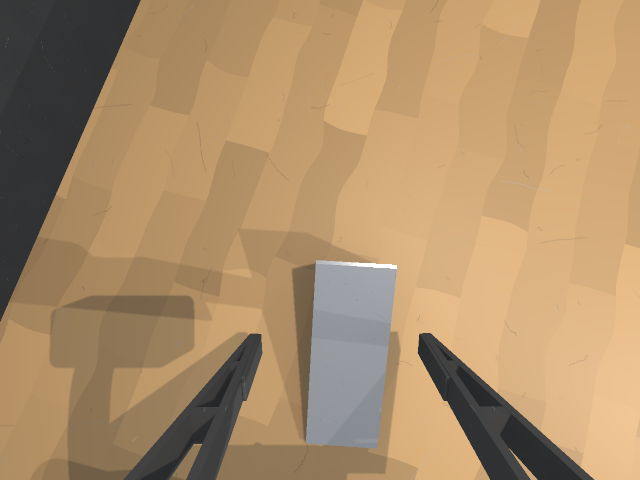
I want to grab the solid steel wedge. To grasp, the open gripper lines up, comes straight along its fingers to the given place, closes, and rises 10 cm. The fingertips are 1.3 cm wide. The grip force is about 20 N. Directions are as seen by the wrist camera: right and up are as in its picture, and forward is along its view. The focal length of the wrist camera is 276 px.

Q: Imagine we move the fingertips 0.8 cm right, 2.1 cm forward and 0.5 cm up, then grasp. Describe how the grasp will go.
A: It's held firmly, and lifts cleanly.
